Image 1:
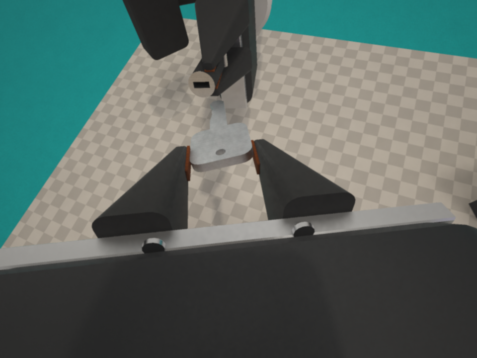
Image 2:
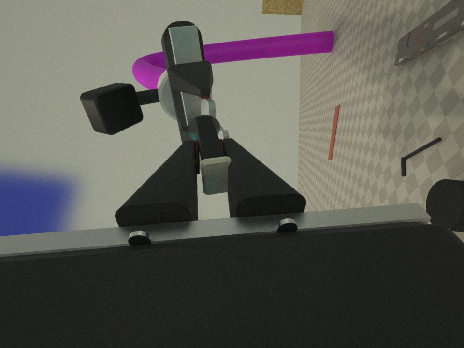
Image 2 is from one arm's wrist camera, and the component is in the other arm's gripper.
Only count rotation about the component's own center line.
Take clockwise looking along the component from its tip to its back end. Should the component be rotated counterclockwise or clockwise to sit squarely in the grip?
Counterclockwise
